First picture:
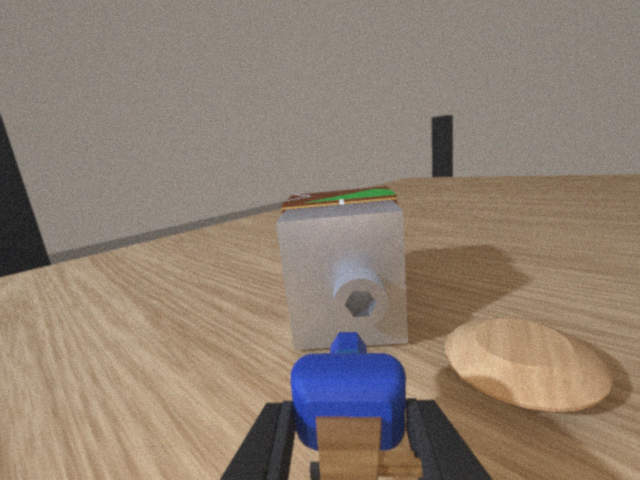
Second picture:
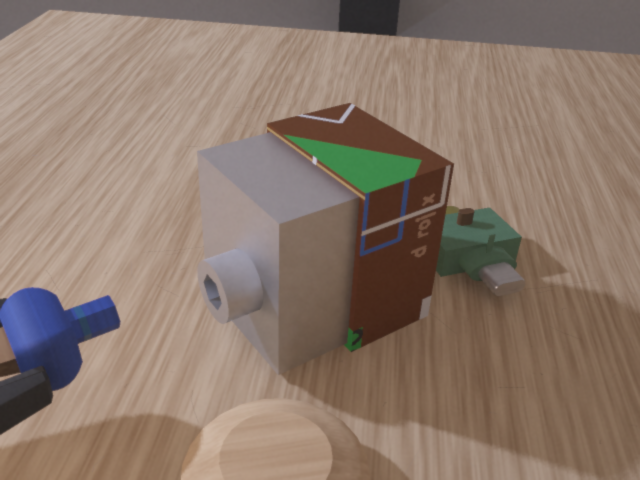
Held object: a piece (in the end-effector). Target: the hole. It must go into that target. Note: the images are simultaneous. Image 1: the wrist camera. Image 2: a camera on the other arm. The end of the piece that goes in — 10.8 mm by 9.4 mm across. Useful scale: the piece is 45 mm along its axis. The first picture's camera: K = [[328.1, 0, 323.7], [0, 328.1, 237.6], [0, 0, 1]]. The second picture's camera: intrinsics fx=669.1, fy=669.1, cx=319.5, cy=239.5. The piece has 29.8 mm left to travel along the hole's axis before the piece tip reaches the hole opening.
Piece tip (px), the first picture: (348, 344)
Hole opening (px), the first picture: (360, 304)
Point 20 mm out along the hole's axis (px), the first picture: (364, 331)
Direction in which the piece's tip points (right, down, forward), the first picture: [0.07, -0.30, 0.95]
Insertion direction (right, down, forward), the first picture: [0.05, -0.26, 0.96]
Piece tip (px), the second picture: (114, 311)
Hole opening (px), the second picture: (212, 292)
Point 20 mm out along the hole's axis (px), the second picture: (153, 314)
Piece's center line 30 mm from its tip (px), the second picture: (10, 349)
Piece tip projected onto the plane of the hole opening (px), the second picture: (204, 278)
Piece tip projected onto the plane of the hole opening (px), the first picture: (346, 300)
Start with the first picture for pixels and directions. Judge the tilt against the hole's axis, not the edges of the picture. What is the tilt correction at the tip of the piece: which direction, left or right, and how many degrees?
Left, 2°
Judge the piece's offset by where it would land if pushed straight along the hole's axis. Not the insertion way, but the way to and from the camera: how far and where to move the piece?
1.9 mm farther from the camera
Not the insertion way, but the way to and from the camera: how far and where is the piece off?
1.9 mm too close to the camera
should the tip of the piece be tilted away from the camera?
yes
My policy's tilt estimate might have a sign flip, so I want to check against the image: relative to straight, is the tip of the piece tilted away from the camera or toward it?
The tip is tilted toward the camera.
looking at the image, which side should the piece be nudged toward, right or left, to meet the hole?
right
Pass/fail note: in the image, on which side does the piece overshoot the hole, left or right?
Left
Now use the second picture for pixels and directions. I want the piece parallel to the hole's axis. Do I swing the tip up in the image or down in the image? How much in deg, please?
0°
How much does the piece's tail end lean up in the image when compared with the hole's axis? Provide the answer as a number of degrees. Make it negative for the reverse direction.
0
